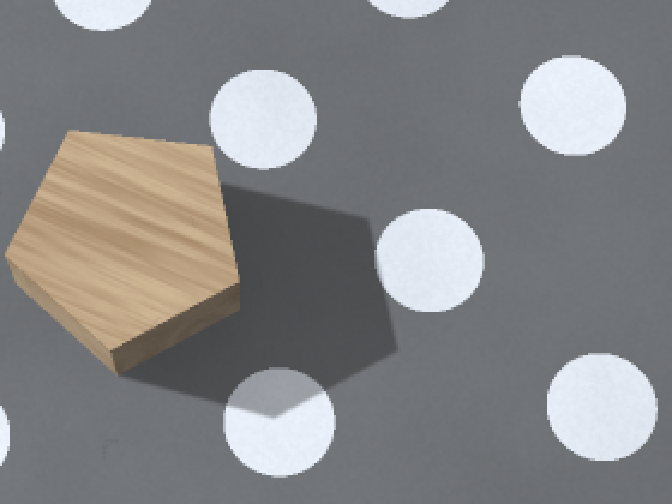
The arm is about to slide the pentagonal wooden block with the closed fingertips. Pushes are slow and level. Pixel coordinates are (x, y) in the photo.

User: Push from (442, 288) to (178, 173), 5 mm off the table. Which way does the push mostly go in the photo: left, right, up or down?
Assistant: left

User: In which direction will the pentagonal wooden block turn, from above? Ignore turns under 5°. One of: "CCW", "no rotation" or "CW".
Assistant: CCW
